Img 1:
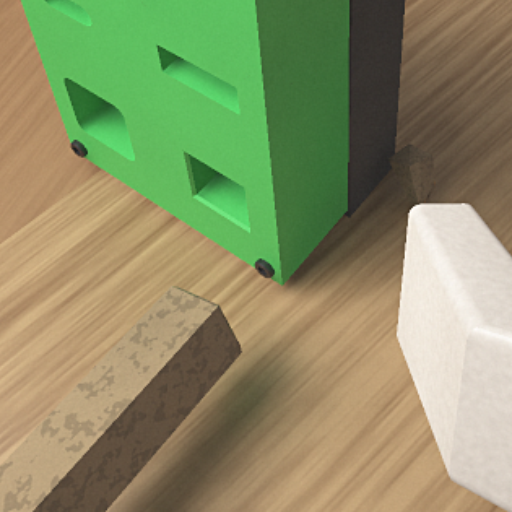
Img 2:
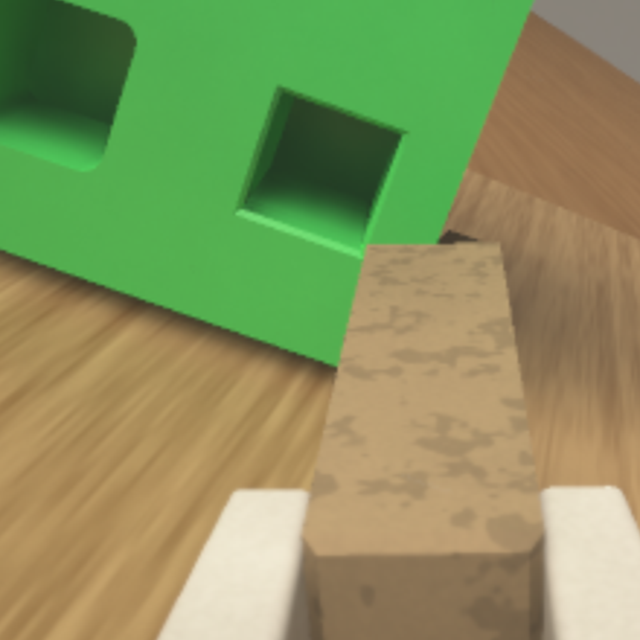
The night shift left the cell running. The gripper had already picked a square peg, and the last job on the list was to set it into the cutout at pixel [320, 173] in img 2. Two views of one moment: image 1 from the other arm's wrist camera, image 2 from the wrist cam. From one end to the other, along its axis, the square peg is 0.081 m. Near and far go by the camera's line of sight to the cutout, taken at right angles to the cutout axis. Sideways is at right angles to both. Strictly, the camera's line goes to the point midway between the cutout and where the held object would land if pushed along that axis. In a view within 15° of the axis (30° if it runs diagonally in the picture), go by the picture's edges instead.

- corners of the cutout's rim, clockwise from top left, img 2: [280, 92], [402, 135], [359, 252], [240, 210]
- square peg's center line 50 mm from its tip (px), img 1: [71, 468]
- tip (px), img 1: [209, 315]
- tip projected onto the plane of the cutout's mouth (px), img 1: [278, 238]
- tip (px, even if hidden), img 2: [434, 304]
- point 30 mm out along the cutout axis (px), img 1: [145, 267]
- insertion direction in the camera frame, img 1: [0.63, -0.63, 0.47]
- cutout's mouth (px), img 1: [217, 192]

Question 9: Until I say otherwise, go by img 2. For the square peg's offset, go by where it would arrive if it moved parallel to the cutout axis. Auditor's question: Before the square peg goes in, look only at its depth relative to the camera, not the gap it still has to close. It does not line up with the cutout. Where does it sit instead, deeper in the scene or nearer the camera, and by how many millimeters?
Deeper in the scene, 6.6 mm

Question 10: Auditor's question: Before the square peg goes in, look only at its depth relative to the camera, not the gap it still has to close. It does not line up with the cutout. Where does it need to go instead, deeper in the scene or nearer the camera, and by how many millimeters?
Nearer the camera, 6.6 mm
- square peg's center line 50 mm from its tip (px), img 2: [429, 465]

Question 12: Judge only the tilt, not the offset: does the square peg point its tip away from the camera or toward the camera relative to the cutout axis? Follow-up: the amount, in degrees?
away, 1 deg

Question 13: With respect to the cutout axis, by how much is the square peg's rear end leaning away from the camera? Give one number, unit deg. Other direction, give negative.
-1
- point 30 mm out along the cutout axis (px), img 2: [295, 224]
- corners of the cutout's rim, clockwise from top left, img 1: [185, 154], [242, 188], [247, 230], [194, 196]
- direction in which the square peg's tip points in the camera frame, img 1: [0.63, -0.61, 0.48]
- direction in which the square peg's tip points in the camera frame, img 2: [-0.08, -0.37, 0.93]

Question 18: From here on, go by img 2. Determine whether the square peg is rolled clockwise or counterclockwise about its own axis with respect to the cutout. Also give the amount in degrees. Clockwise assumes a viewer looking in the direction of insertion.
counterclockwise, 21 deg

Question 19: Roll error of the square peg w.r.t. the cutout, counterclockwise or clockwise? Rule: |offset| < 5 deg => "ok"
counterclockwise
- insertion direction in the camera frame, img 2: [-0.07, -0.38, 0.92]
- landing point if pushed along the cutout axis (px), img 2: [437, 243]
